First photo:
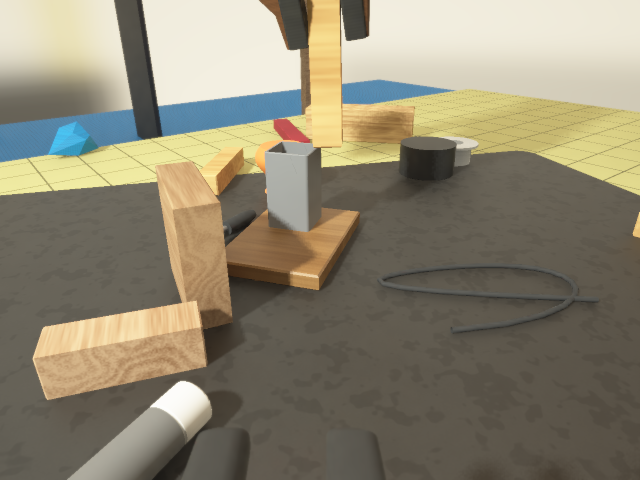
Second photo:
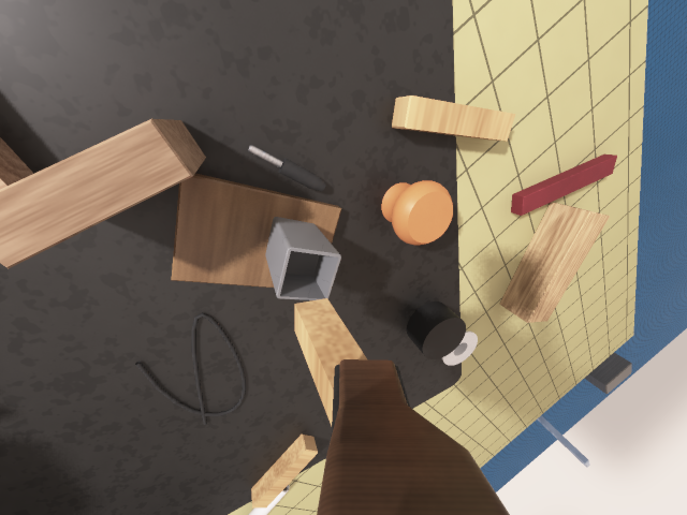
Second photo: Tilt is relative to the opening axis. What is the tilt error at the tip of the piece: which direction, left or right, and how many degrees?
Left, 3°
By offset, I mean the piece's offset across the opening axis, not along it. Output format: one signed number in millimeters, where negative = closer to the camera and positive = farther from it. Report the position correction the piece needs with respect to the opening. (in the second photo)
-18.3
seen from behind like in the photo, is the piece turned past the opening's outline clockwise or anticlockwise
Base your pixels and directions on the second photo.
anticlockwise
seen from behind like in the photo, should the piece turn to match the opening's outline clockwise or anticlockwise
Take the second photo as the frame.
clockwise
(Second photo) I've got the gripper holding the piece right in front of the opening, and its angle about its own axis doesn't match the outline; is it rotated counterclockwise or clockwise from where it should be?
It's rotated 13° counterclockwise from where it should be.
